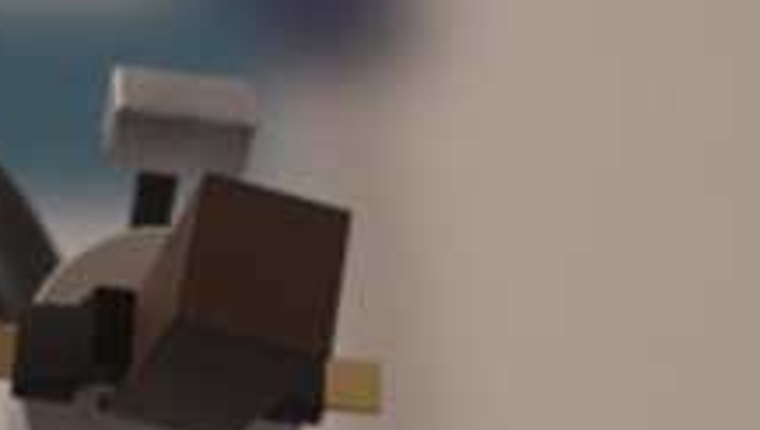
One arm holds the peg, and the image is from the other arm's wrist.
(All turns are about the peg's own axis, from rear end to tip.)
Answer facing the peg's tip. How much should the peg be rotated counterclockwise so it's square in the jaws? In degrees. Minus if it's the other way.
+10
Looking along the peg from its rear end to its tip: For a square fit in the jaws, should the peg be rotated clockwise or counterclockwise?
Clockwise
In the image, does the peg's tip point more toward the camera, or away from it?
Toward
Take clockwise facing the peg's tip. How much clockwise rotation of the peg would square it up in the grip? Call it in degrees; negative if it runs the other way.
-10
